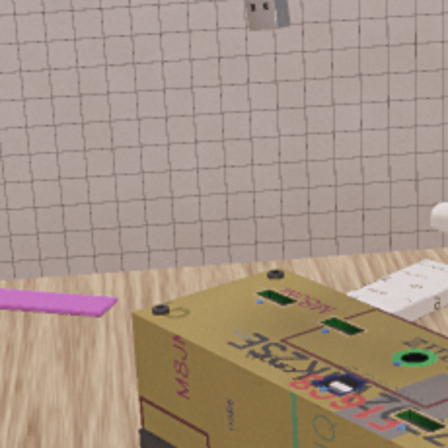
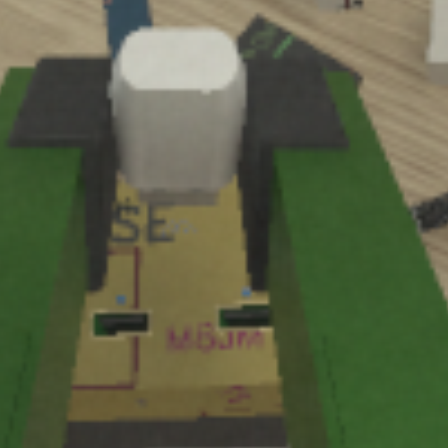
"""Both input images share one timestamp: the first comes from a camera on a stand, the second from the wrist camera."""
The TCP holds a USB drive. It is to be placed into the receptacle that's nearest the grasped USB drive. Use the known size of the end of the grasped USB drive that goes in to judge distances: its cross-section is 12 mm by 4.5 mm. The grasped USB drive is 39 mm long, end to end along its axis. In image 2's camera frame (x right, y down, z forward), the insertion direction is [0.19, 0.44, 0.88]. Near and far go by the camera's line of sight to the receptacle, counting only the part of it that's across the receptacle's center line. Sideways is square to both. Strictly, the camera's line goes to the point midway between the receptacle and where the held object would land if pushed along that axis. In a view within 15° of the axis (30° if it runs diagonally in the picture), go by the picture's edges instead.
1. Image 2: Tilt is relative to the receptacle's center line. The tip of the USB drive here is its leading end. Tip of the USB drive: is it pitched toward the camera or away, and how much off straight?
Away, 5°
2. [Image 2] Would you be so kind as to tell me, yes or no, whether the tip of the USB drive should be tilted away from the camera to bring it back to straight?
No
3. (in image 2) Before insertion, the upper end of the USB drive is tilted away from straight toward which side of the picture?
Right
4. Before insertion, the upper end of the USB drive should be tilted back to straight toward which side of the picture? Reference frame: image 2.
Left
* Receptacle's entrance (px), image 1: x=276, y=297
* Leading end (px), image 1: x=270, y=29
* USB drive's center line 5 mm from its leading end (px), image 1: x=267, y=8
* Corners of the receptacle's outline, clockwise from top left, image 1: x=254, y=293, x=269, y=288, x=299, y=301, x=283, y=306
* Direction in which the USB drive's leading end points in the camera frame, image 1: [0.16, 0.95, 0.28]
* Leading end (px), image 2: x=177, y=191
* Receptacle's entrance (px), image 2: x=246, y=317
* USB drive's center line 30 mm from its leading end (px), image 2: x=178, y=97
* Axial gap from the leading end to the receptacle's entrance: 70.3 mm
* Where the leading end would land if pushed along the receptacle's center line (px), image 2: x=242, y=322
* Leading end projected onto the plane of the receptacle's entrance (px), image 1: x=281, y=297
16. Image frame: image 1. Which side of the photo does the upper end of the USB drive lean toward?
The left.
